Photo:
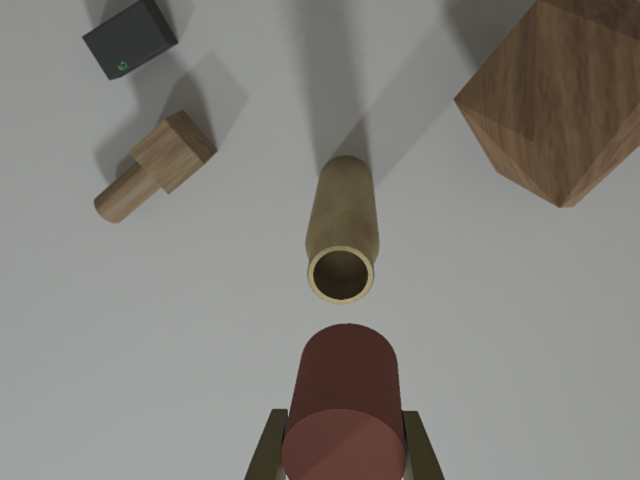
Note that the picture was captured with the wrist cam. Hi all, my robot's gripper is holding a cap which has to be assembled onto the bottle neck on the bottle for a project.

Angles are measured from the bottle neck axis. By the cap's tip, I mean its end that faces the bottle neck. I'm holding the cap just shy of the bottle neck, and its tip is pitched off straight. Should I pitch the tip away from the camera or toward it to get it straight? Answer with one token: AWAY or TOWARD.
TOWARD
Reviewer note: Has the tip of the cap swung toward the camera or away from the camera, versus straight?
The tip has swung 2° away from the camera.
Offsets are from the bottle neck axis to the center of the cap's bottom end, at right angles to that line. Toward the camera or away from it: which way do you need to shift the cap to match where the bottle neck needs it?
Toward
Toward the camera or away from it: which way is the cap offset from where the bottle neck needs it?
Away
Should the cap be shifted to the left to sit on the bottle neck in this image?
Yes
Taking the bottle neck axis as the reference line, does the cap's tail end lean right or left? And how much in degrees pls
1° left
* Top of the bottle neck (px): (340, 275)
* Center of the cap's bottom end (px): (348, 365)
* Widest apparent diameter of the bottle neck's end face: 67 px
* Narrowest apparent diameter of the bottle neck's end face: 60 px
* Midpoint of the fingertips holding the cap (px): (344, 426)
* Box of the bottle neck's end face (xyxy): [307, 244, 374, 305]
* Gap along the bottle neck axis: 21.8 mm
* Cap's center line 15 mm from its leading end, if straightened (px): (348, 411)
